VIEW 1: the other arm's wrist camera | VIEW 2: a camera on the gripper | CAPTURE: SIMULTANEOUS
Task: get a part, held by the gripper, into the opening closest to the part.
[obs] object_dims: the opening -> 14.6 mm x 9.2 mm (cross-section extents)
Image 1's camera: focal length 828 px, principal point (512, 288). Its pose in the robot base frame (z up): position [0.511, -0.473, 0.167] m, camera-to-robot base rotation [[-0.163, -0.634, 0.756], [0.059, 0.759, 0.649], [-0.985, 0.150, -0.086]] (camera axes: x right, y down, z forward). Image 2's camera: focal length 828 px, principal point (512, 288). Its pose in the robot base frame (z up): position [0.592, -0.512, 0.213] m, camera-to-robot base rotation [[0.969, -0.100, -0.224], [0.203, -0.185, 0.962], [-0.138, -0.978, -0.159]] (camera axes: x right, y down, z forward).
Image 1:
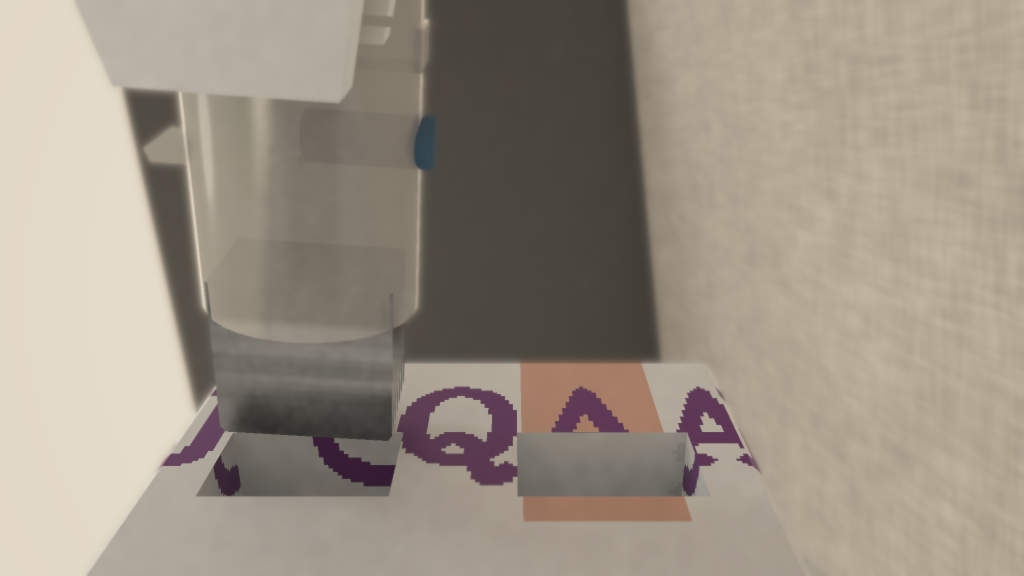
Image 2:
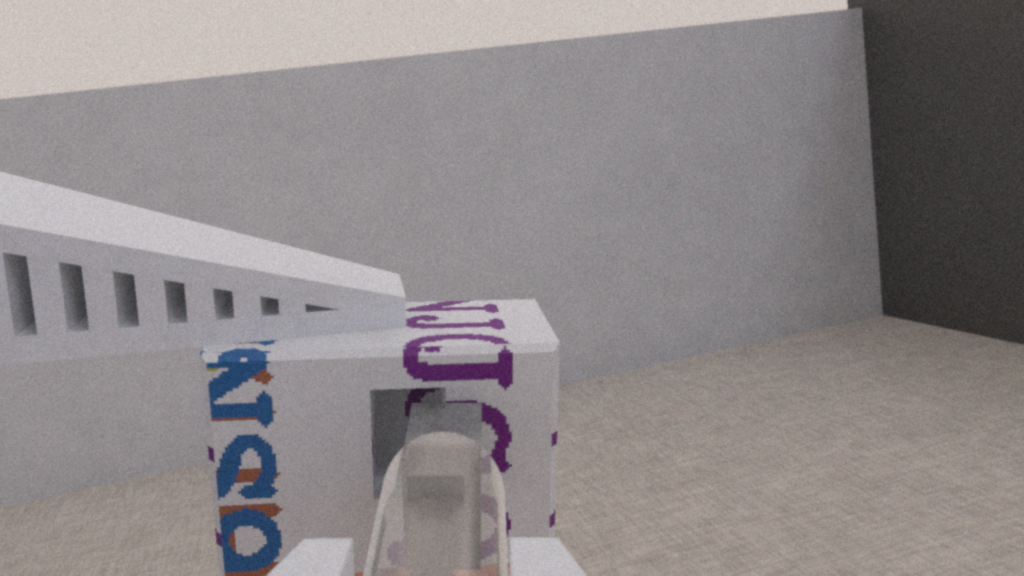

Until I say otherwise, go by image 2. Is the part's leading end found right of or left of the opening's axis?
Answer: Right
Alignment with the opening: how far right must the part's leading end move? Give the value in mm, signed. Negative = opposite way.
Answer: -4.6
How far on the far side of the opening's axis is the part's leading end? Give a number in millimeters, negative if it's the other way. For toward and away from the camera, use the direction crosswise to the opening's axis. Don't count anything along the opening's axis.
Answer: 0.3
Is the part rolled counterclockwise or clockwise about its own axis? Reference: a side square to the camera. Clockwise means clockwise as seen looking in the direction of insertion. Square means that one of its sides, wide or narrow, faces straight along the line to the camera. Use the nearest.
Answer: Counterclockwise
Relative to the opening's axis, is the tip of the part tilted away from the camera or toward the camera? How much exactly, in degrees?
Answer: 4° toward
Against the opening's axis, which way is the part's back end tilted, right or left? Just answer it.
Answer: Left
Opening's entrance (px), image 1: (306, 462)
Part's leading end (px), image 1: (317, 408)
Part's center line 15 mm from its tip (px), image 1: (310, 247)
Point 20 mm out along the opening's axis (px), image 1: (280, 225)
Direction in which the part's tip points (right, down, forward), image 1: [-0.07, 0.89, 0.45]
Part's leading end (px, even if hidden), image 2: (447, 451)
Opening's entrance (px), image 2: (409, 444)
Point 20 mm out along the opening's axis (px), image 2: (410, 529)
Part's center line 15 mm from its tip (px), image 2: (441, 524)
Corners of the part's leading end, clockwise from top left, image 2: (414, 403), (480, 403), (479, 498), (416, 498)
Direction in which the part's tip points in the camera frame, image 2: [-0.03, -0.32, 0.95]
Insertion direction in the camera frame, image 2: [-0.13, -0.25, 0.96]
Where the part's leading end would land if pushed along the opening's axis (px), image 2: (446, 443)
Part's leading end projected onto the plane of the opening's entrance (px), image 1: (319, 432)
